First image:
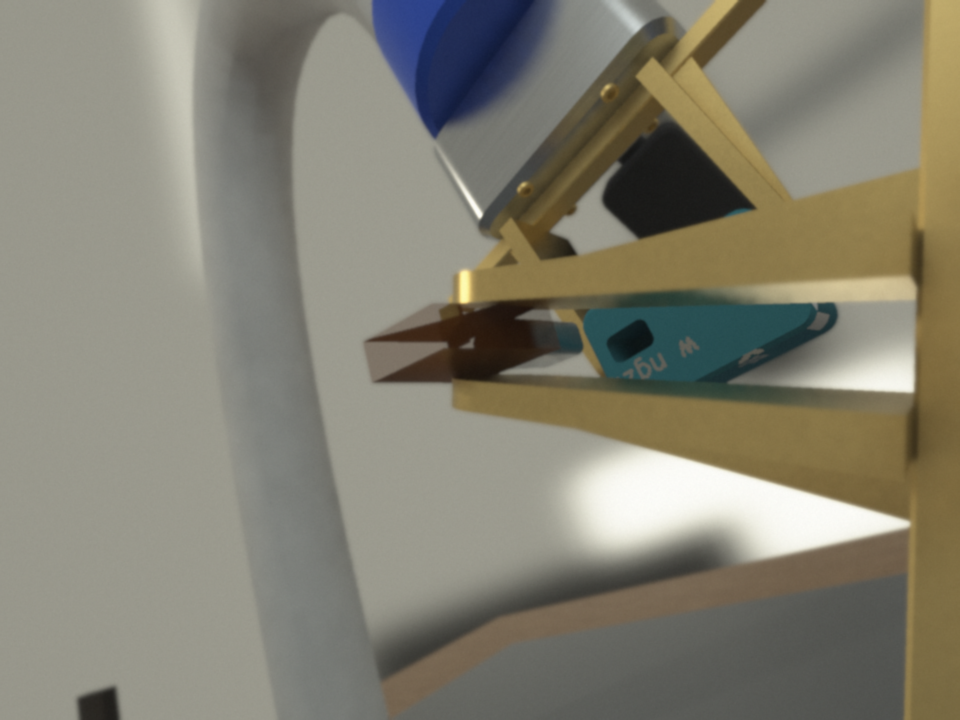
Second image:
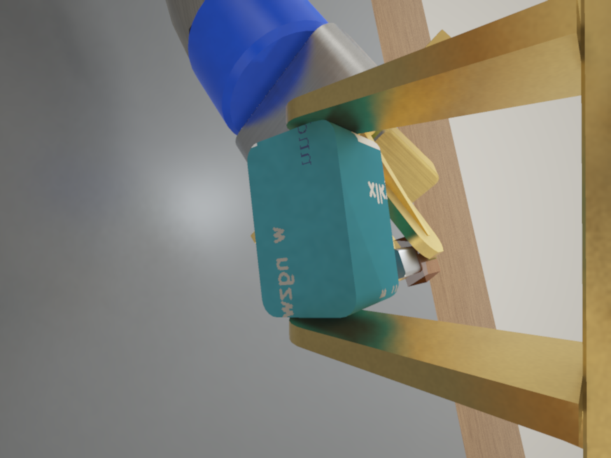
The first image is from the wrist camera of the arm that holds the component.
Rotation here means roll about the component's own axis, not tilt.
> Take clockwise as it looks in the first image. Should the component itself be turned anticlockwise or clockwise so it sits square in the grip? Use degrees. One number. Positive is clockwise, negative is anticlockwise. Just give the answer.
20
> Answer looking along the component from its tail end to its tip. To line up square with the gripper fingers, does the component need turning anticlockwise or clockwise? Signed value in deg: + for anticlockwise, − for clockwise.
-20
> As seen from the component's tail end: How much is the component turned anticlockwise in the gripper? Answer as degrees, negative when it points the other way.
20
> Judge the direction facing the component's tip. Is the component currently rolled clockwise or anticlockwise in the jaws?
Clockwise
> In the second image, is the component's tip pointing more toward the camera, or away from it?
Toward
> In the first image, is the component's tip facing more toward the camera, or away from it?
Away
